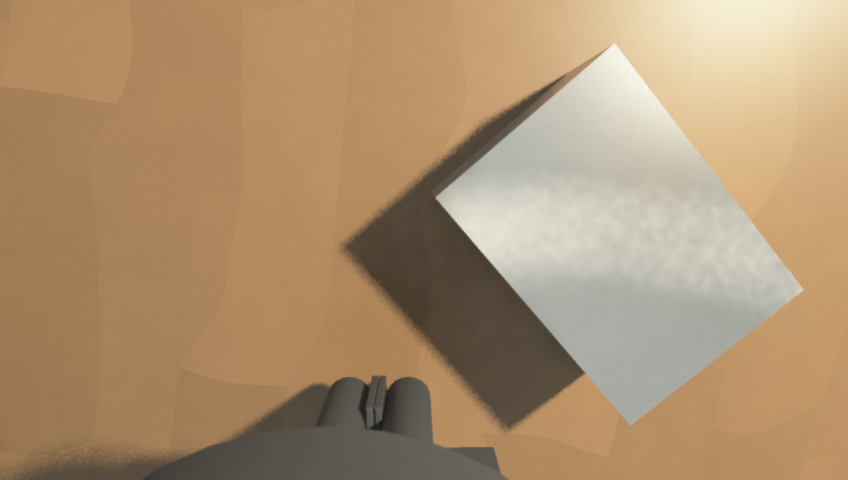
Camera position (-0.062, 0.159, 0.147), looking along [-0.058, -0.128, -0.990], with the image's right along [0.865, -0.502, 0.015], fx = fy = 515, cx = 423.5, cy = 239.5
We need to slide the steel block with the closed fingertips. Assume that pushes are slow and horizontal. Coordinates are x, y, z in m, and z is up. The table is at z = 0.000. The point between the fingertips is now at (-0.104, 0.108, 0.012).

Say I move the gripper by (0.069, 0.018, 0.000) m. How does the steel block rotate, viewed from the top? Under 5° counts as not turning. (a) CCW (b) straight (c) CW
c
